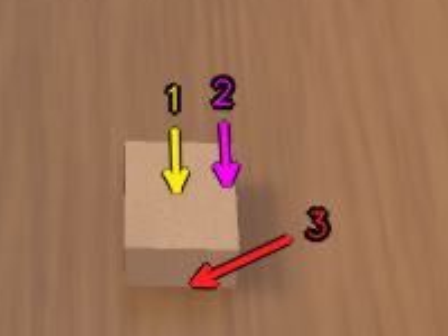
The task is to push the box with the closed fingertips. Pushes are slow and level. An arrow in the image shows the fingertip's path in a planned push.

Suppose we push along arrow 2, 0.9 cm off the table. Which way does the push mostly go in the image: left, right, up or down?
down

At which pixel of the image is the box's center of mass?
(179, 213)

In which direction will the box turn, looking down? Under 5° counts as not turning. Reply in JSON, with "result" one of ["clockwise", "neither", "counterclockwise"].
{"result": "clockwise"}
